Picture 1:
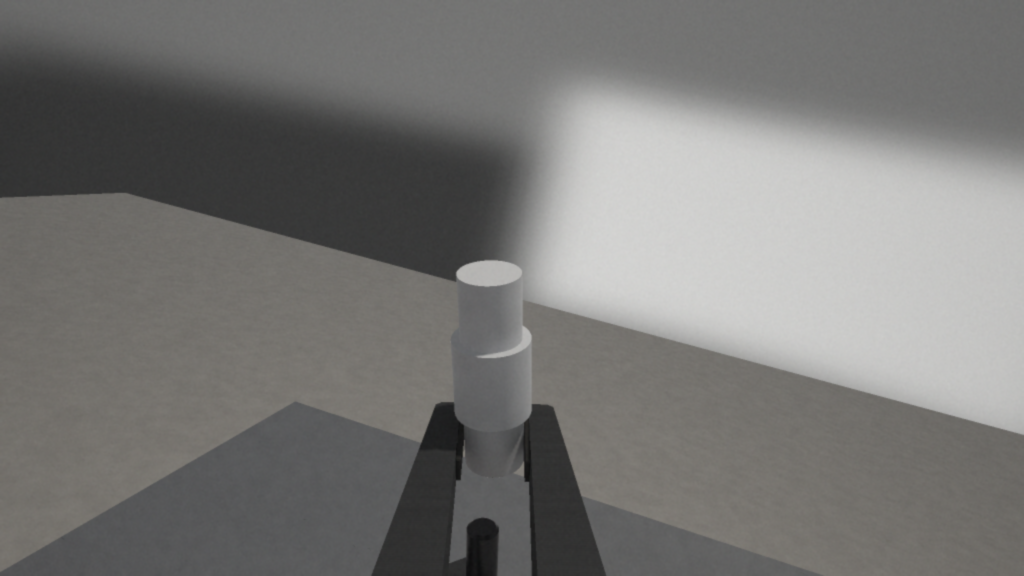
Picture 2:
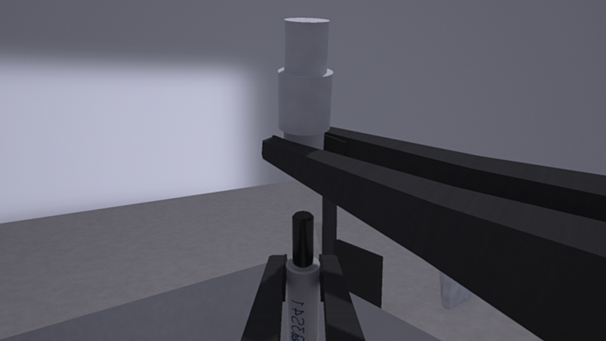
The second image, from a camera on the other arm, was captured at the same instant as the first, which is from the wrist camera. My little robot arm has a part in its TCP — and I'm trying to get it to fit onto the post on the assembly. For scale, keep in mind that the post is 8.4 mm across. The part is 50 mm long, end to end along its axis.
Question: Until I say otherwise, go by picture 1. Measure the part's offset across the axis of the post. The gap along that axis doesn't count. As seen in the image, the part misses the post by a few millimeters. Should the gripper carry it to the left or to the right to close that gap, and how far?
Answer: To the left, 3 mm

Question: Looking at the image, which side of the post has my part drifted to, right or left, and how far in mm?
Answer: Right, 3 mm
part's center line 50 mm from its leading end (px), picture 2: (307, 20)
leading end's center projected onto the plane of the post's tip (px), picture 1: (492, 522)
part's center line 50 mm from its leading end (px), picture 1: (489, 273)
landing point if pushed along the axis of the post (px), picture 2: (302, 211)

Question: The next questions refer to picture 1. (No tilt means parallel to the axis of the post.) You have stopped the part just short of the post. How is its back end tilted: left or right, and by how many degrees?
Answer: Left, 3°

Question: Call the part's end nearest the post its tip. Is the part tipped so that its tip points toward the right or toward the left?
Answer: Its tip points toward the right.
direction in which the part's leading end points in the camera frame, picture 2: [-0.03, 0.90, 0.44]
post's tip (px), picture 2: (302, 214)
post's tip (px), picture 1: (482, 526)
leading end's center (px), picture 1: (494, 458)

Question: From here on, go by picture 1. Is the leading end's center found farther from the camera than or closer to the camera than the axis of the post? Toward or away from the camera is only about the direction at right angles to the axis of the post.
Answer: farther

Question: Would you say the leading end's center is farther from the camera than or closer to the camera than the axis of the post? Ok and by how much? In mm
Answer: farther, 2 mm
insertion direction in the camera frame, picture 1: [-0.03, 0.94, 0.35]
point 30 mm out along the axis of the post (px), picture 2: (302, 139)
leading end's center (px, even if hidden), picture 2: (302, 164)

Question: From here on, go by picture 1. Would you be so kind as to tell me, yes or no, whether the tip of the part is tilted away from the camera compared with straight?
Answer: Yes

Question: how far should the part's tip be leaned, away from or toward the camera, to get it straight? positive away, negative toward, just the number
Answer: -4°
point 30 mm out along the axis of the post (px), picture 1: (485, 425)
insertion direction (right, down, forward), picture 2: [0.00, 0.93, 0.37]

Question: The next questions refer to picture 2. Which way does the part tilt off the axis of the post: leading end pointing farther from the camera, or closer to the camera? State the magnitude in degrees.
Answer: farther, 4°

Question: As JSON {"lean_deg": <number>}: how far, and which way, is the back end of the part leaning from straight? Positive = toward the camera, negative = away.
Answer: {"lean_deg": 4}
